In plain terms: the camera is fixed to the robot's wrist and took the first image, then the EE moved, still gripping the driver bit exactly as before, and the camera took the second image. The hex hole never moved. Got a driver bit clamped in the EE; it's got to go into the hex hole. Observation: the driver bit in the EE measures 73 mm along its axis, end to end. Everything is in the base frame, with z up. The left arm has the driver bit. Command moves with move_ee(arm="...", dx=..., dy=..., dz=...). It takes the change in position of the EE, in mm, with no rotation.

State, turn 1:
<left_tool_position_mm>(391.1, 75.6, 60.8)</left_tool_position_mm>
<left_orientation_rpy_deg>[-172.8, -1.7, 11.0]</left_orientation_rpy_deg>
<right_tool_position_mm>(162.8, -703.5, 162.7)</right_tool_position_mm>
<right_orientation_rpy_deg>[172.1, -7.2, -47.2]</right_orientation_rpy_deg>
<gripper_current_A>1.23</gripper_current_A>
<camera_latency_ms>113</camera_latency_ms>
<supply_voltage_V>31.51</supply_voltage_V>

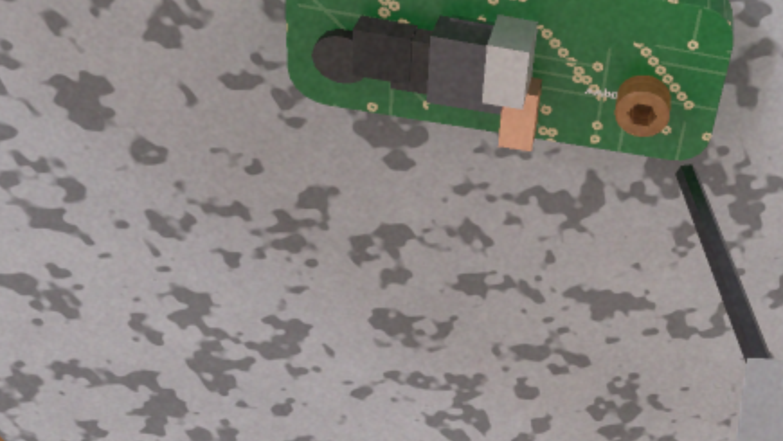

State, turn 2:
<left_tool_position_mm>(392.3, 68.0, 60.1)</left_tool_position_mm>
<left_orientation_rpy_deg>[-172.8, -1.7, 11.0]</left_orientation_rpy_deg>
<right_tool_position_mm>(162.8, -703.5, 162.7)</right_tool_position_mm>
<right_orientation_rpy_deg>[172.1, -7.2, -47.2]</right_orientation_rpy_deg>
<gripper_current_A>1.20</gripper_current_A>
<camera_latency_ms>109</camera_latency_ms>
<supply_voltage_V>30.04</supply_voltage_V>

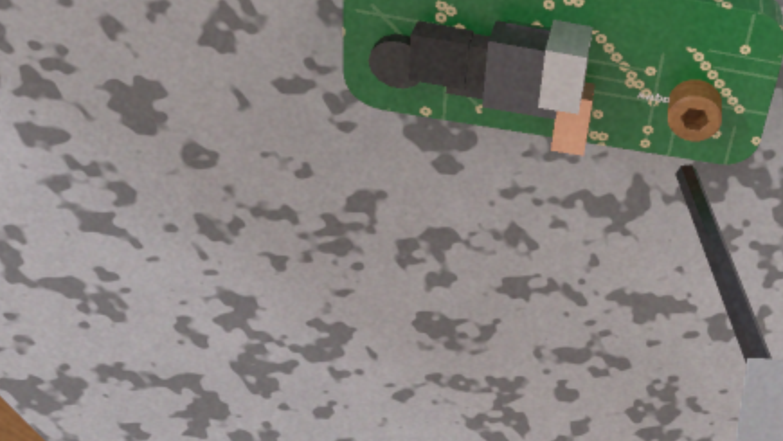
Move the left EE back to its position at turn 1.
move_ee(arm="left", dx=-1.2, dy=7.6, dz=0.7)
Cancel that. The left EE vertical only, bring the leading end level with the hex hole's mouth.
move_ee(arm="left", dx=0.0, dy=0.0, dz=-3.4)
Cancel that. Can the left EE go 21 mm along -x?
move_ee(arm="left", dx=-21.0, dy=0.0, dz=0.0)
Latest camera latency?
109 ms
